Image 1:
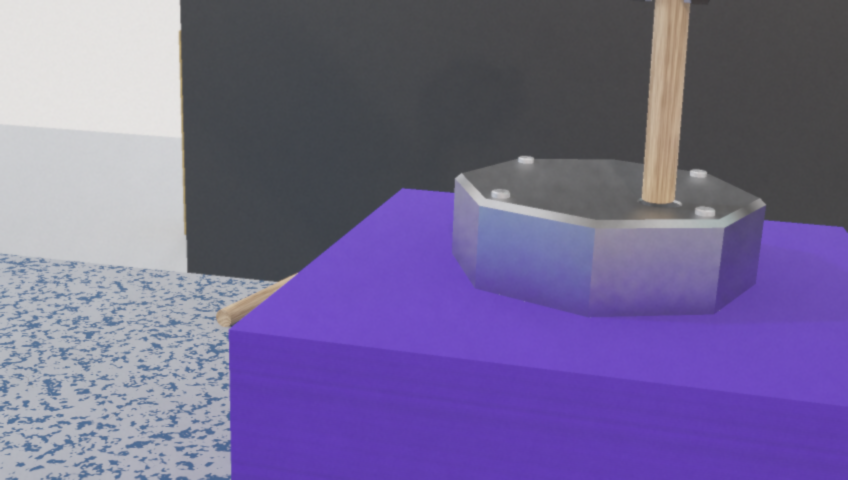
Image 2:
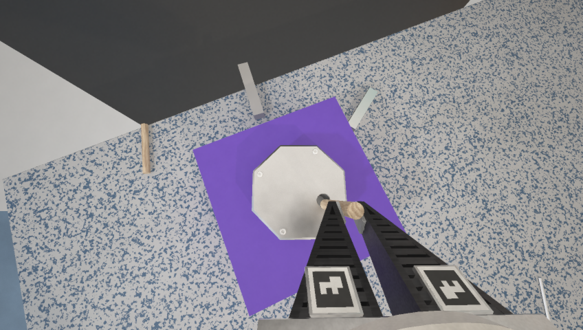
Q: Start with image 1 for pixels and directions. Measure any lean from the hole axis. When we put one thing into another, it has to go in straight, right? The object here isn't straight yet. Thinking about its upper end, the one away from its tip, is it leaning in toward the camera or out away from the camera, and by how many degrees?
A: In toward the camera, 3.7 degrees.

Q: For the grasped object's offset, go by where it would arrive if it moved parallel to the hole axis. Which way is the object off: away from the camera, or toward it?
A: toward

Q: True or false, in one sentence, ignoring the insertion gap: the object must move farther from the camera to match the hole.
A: True, it must move farther from the camera.
